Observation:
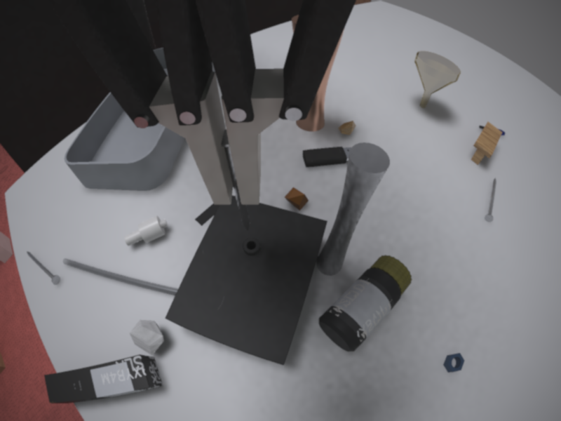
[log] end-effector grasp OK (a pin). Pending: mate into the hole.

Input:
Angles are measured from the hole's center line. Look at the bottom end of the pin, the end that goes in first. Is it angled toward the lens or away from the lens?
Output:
toward
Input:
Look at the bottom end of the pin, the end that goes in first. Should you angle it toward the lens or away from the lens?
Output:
away
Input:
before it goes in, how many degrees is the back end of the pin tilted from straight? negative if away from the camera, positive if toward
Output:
-3°
